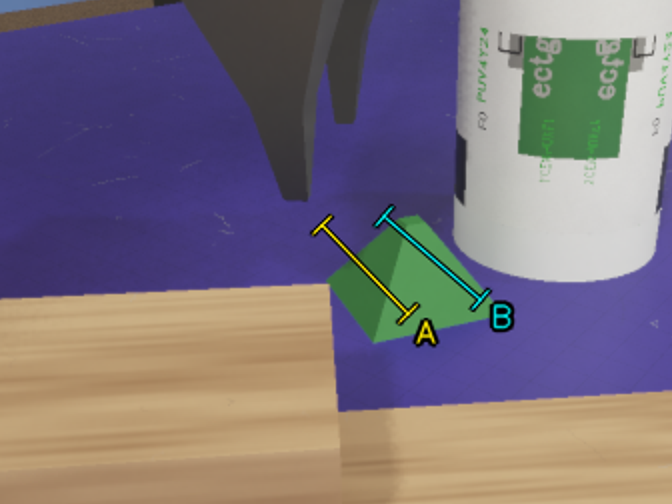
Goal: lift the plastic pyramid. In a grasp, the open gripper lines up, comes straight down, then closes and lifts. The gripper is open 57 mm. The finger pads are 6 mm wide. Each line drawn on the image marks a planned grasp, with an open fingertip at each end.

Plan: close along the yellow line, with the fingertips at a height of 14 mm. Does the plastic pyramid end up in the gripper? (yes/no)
no
